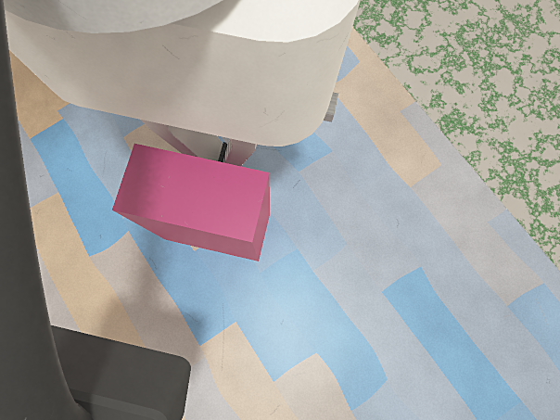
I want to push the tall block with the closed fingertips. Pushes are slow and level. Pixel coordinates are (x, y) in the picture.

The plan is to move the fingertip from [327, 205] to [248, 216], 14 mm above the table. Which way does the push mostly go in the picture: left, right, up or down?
left

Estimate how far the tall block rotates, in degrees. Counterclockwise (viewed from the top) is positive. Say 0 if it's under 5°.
0
